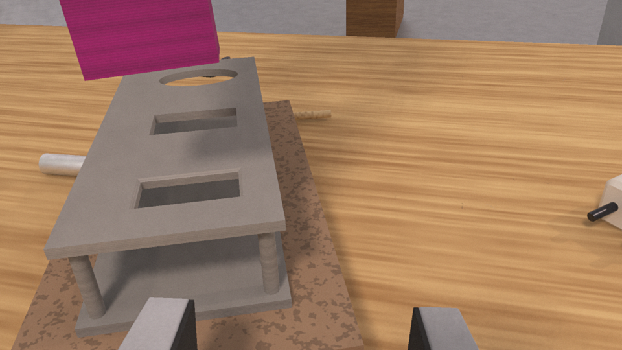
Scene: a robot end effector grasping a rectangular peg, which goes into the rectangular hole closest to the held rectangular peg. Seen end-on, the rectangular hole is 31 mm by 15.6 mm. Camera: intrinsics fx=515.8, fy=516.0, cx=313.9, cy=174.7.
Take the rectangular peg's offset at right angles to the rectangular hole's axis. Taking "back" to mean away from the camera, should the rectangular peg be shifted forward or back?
back
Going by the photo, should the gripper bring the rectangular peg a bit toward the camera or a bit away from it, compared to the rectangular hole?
A bit away from the camera, 13.2 mm.
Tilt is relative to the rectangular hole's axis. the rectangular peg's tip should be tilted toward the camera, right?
no
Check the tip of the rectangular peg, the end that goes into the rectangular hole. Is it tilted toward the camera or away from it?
Toward the camera
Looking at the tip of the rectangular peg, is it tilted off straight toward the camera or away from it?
Toward
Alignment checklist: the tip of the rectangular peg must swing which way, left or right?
left
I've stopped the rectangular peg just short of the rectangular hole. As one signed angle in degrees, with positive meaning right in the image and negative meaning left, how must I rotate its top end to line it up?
3°
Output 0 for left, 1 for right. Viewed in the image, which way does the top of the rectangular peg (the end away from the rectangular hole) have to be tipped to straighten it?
1
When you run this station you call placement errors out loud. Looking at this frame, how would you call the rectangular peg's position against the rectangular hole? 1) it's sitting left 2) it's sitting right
1
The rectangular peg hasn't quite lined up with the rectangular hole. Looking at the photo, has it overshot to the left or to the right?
It has overshot to the left.
